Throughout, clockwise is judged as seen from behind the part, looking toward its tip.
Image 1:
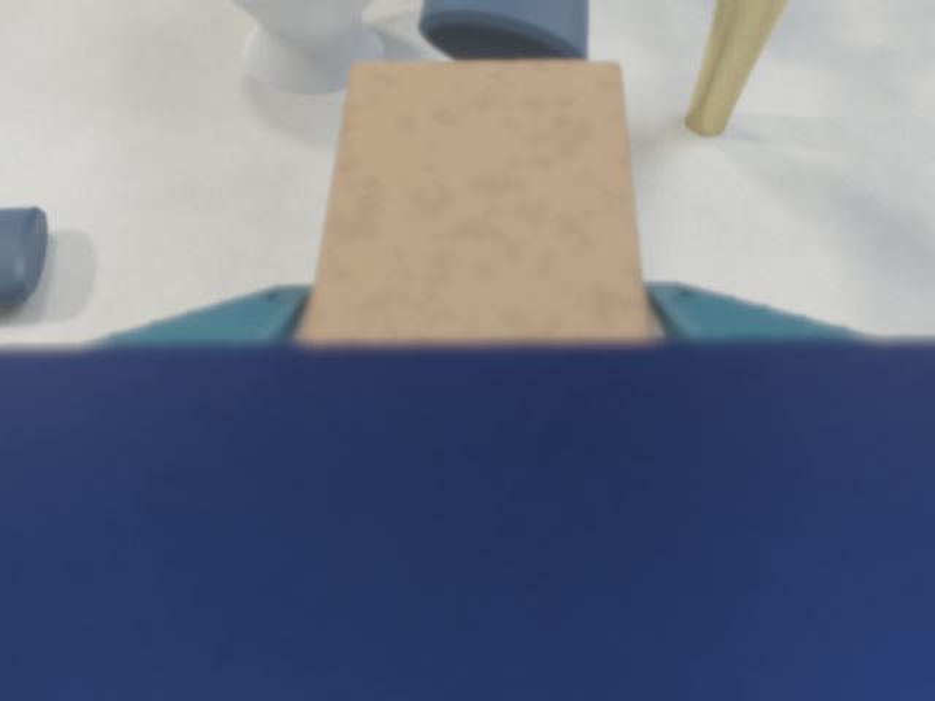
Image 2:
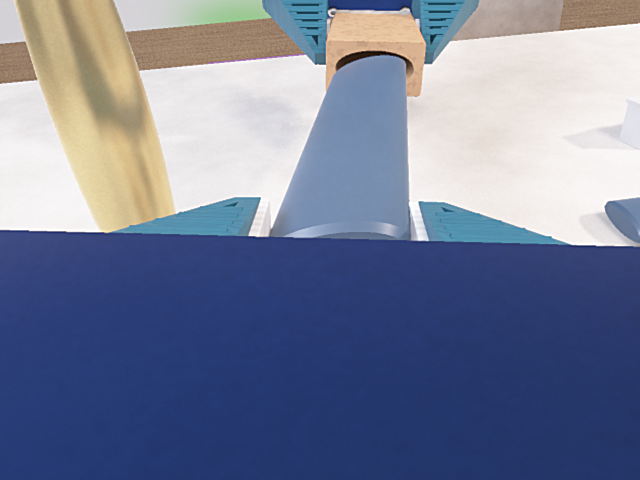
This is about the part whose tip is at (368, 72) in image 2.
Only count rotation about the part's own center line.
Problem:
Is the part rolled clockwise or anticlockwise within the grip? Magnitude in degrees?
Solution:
15° anticlockwise
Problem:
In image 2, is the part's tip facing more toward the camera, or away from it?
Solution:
Away
